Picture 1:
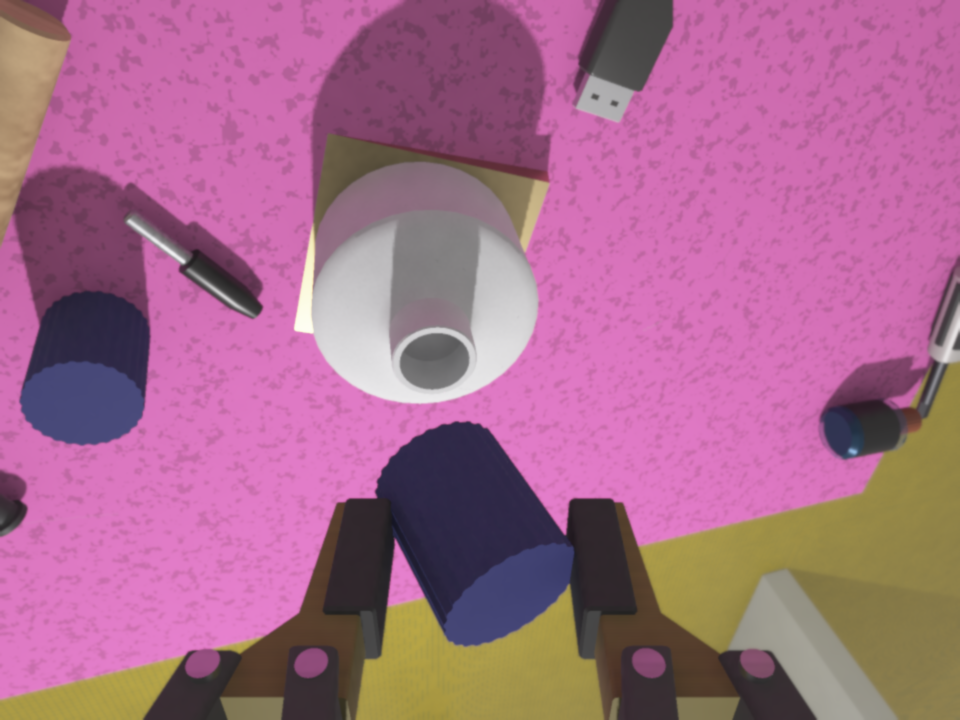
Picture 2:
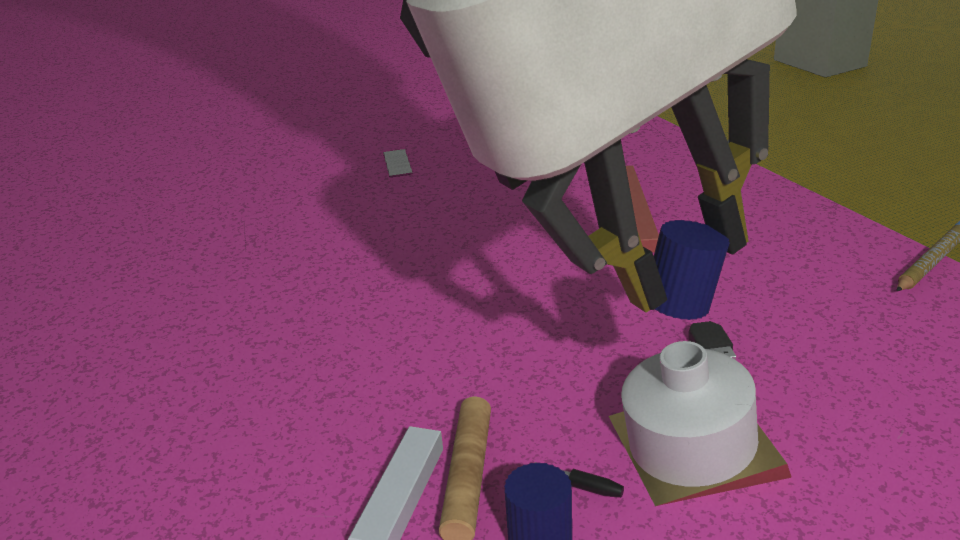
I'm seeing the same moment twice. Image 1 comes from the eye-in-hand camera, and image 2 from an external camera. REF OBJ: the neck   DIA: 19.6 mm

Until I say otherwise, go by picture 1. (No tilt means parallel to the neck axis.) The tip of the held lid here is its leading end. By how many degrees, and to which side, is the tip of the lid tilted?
18.6° to the left
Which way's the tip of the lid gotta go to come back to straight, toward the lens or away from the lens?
Away
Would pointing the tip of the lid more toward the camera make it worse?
Yes
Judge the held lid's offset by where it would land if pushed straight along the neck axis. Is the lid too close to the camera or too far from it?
Too far
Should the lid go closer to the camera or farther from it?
Closer
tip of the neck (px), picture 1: (434, 362)
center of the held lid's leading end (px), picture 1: (437, 471)
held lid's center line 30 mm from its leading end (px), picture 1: (513, 596)
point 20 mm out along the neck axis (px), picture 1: (444, 419)
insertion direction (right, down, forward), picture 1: [-0.15, -0.59, 0.79]
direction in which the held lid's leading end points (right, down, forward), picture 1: [-0.46, -0.60, 0.65]
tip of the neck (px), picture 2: (683, 355)
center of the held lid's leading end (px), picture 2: (676, 302)
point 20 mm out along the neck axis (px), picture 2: (678, 317)
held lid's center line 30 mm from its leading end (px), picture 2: (694, 234)
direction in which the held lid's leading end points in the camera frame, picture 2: [-0.13, 0.87, 0.47]
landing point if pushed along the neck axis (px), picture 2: (683, 362)
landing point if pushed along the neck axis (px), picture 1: (423, 375)
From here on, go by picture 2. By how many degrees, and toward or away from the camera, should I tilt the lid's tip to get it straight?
6.9 degrees, away from the camera.
